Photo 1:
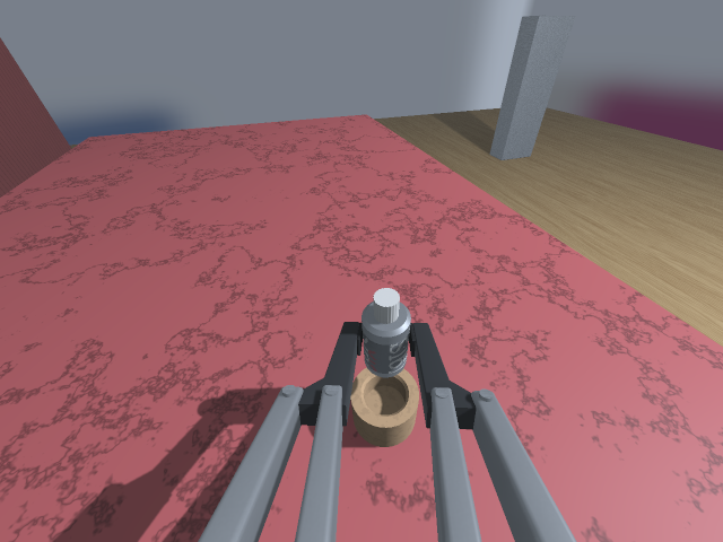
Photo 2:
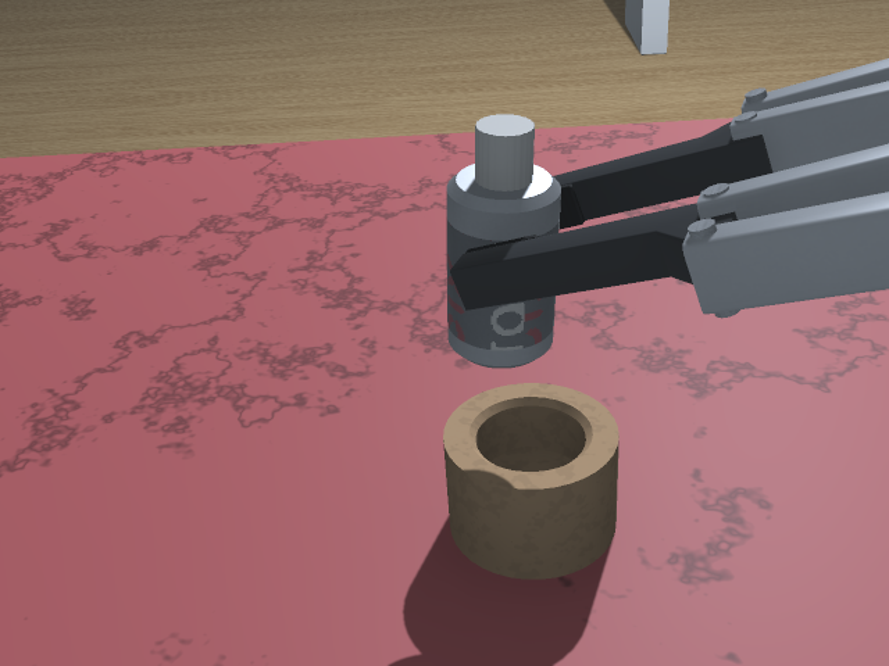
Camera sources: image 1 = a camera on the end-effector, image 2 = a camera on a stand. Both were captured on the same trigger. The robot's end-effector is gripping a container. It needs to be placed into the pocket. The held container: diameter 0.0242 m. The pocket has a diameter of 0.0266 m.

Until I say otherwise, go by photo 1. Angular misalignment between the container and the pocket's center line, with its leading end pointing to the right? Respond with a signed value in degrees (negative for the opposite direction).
0
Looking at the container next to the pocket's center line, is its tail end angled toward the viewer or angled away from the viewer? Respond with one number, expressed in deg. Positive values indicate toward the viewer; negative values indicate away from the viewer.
3
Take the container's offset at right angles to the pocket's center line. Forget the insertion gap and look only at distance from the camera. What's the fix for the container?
Move it toward the camera.
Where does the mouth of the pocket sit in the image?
x=384, y=392
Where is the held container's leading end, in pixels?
x=385, y=360
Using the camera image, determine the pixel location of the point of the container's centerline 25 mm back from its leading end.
x=385, y=334
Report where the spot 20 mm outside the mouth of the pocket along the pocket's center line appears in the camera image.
x=385, y=374
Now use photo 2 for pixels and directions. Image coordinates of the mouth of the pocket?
x=530, y=432
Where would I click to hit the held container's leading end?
x=500, y=343
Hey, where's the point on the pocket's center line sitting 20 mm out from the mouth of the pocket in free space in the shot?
x=528, y=363
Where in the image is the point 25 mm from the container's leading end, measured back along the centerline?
x=502, y=248
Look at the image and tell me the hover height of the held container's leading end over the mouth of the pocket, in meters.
0.0242
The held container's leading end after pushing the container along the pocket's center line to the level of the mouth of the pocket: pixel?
x=503, y=427
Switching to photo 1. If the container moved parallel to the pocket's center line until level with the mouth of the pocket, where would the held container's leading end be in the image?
x=384, y=382
